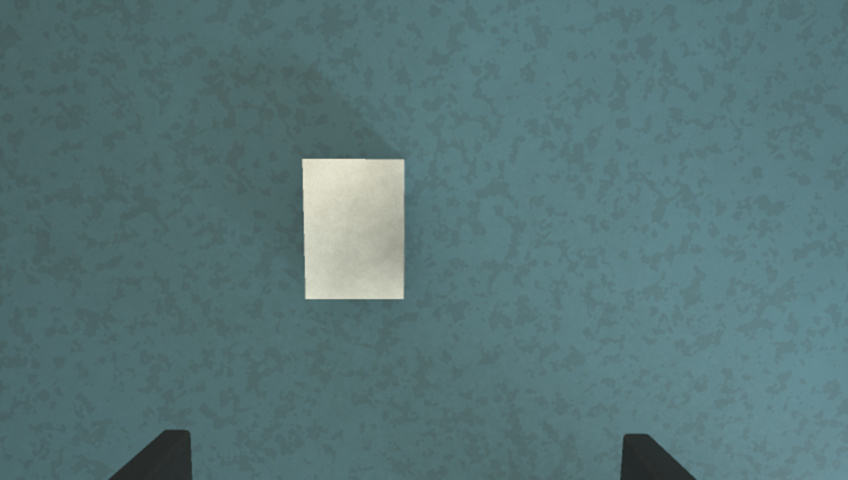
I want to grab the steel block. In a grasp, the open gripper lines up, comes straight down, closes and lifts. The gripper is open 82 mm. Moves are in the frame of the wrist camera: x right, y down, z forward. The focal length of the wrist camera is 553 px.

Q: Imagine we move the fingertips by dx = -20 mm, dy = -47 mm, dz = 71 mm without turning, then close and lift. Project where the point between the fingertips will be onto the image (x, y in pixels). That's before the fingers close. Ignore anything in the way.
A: (351, 225)

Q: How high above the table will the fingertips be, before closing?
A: 17 mm

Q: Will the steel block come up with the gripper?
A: Yes
